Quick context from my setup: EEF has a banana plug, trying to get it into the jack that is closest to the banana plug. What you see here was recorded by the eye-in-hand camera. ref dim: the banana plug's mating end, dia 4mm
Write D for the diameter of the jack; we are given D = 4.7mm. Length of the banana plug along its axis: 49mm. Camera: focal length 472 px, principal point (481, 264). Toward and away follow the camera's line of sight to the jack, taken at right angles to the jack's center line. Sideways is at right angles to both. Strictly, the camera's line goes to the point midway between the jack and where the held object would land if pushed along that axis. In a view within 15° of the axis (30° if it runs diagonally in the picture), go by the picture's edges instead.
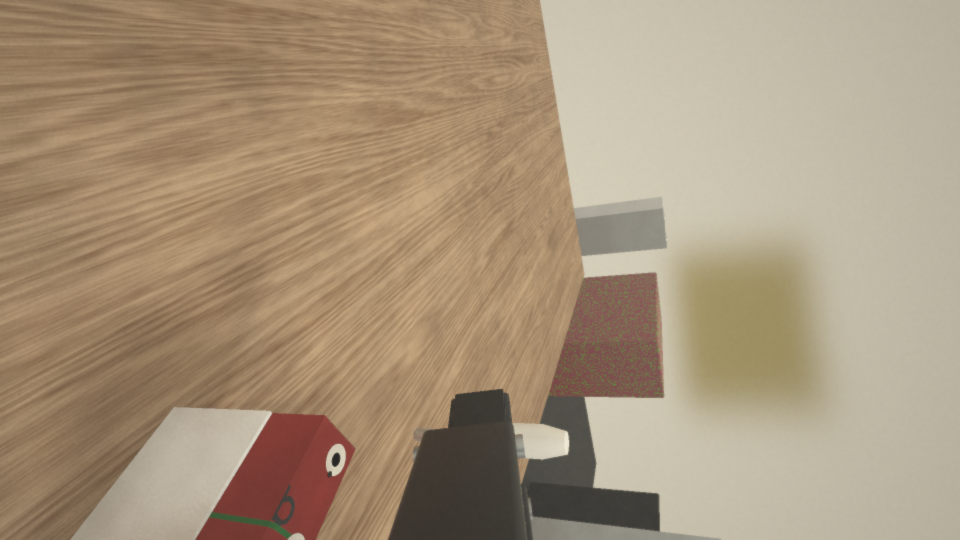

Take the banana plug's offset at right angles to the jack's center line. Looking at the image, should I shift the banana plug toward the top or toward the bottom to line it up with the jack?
Shift it toward the bottom of the image.
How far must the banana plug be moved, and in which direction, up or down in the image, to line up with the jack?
9.5 mm down
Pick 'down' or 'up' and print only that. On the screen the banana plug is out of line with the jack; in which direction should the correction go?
down
